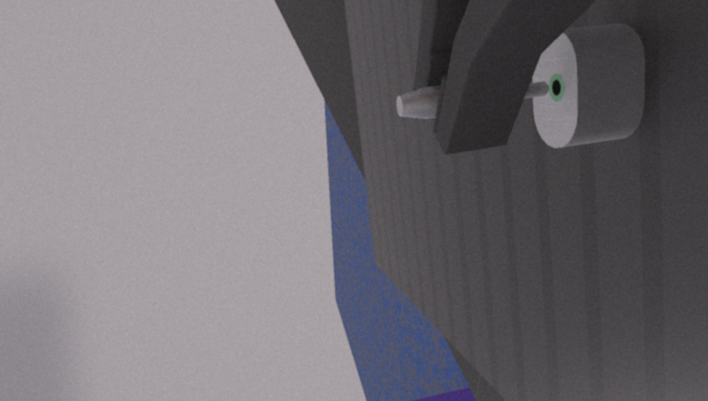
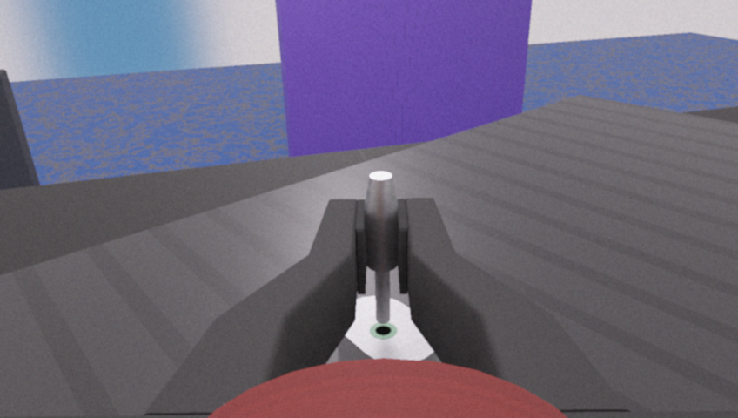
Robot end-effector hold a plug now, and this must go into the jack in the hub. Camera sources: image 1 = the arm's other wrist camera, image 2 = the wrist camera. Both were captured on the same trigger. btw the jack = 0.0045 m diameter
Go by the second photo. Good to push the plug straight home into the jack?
Yes. It's lined up and straight, so push it straight in.
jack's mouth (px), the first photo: [556, 87]
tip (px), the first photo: [545, 88]
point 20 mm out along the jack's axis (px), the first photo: [490, 95]
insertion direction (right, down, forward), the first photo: [0.97, -0.15, 0.19]
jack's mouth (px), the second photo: [383, 330]
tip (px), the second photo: [383, 321]
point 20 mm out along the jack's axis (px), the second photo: [382, 267]
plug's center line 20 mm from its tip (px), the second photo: [382, 257]
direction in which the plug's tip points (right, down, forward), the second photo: [0.02, 0.91, 0.42]
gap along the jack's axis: 3.3 mm
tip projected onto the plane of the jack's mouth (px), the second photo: [383, 331]
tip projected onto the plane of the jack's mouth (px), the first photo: [556, 87]
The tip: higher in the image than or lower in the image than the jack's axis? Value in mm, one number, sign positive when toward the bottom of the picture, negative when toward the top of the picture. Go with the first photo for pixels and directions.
-0.1
